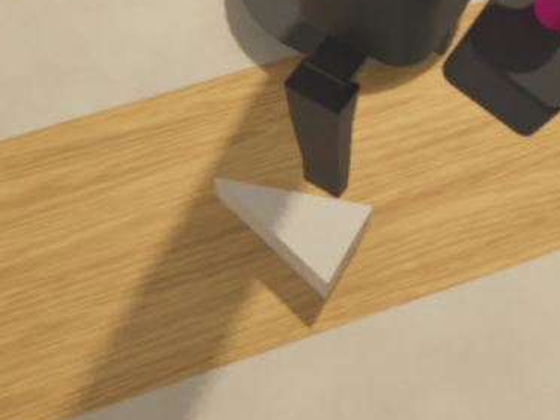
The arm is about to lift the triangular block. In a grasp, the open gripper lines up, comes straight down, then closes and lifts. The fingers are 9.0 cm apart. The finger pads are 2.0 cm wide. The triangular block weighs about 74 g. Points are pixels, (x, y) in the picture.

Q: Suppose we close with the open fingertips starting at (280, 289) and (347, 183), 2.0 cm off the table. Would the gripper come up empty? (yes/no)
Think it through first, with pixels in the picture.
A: Way in: clear.
The fingers overlap it by 0.5 cm from their tips.
Width at the pads: 5.4 cm
Once gripped, the pads press on it about 15° from head-on.
Weight: about 74 g
Center of mass: (303, 230), 1.0 cm horizontally from the middle of where it's gripped
The pads can hold that.
Answer: no
